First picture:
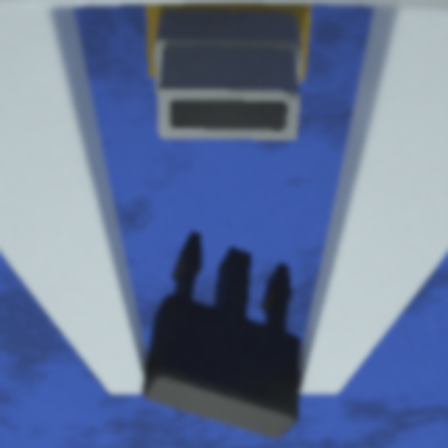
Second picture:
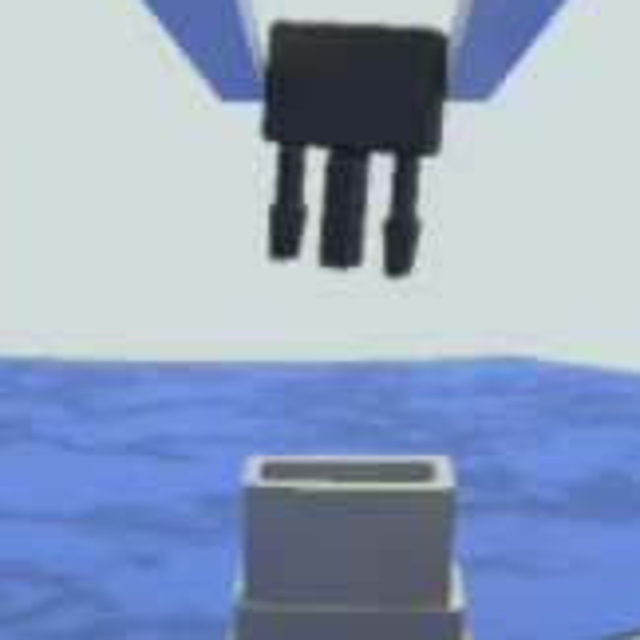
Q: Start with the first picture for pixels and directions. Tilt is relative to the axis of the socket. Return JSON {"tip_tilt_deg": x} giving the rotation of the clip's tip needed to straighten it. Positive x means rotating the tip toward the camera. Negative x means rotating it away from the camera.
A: {"tip_tilt_deg": -2}
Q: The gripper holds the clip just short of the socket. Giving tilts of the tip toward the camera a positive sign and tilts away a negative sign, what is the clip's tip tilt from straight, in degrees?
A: +2°
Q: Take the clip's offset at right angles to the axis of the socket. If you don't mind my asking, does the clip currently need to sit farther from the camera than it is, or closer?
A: closer
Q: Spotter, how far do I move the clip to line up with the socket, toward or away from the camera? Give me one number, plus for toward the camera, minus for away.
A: +17 mm
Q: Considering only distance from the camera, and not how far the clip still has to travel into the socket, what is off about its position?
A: It is too far from the camera
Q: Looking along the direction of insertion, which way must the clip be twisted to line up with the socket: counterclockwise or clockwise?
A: counterclockwise
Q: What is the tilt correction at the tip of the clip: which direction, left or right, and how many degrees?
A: Left, 4°
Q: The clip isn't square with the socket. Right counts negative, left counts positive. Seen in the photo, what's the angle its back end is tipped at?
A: 4°
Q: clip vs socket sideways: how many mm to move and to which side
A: 1 mm, left
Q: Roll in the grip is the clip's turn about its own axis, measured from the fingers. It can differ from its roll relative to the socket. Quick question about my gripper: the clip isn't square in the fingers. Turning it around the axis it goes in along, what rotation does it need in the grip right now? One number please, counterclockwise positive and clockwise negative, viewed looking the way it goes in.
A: 23°
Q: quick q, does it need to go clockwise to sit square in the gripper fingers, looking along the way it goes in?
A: no
